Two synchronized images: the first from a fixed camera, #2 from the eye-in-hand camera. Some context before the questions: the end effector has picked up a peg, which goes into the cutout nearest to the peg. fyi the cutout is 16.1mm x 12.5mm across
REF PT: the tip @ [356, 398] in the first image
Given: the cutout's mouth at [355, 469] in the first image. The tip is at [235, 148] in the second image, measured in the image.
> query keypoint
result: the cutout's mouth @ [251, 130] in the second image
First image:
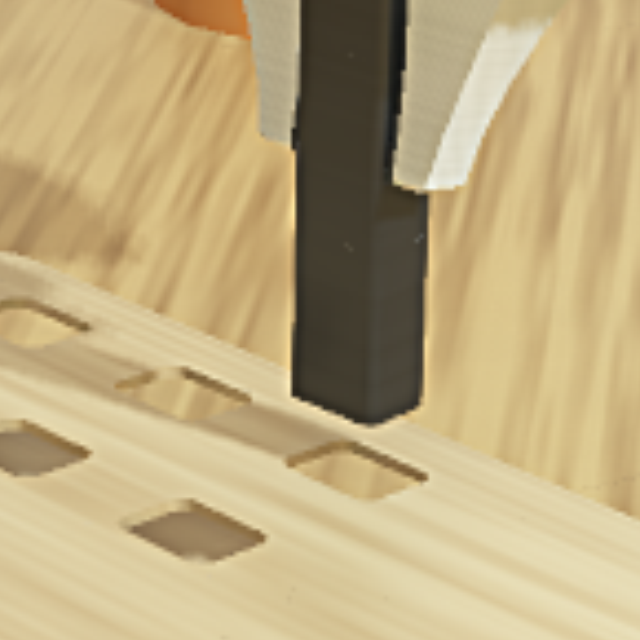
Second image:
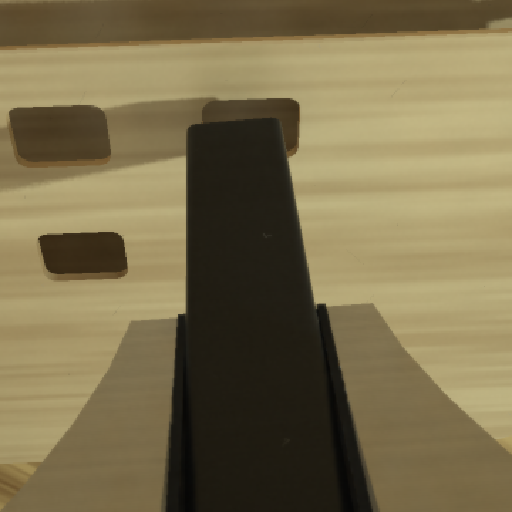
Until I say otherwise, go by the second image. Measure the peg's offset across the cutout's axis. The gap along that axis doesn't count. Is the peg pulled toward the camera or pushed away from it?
pulled

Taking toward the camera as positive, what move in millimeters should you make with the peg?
-2.8 mm

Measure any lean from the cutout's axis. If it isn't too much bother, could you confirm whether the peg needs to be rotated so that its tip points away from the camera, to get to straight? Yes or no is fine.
Yes

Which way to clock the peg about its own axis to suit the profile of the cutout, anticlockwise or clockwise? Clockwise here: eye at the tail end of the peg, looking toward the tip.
clockwise
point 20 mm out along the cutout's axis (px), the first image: [363, 321]
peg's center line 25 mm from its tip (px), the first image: [361, 214]
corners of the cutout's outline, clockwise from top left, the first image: [275, 462], [344, 436], [436, 477], [366, 504]
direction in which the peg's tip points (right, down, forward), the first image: [-0.02, 0.94, 0.33]
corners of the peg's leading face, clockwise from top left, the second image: [185, 124], [281, 116], [282, 170], [192, 177]
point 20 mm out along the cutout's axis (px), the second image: [260, 214]
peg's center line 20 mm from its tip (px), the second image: [244, 248]
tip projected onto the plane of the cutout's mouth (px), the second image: [233, 118]
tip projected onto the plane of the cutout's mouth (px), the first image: [353, 457]

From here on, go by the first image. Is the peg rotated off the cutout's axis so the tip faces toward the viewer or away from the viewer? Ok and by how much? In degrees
2° away

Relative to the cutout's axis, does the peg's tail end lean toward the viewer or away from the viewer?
toward
